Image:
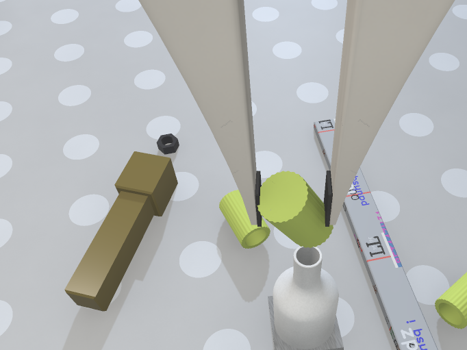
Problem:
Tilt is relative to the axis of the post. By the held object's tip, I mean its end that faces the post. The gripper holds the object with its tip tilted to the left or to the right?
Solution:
The tip is tilted to the right.

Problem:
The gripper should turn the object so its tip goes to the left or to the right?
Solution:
So the tip goes to the left.

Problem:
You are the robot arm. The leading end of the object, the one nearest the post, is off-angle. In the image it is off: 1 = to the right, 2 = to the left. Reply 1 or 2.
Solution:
1

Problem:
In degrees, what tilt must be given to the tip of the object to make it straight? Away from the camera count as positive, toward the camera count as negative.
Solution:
-21°

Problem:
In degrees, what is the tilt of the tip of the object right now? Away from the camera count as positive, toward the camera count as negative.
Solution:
+21°

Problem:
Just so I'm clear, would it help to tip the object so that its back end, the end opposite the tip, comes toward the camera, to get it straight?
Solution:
No

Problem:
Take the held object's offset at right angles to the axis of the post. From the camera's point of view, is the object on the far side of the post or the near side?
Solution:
The far side

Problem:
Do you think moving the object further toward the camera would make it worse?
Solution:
No

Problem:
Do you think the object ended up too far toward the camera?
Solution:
No
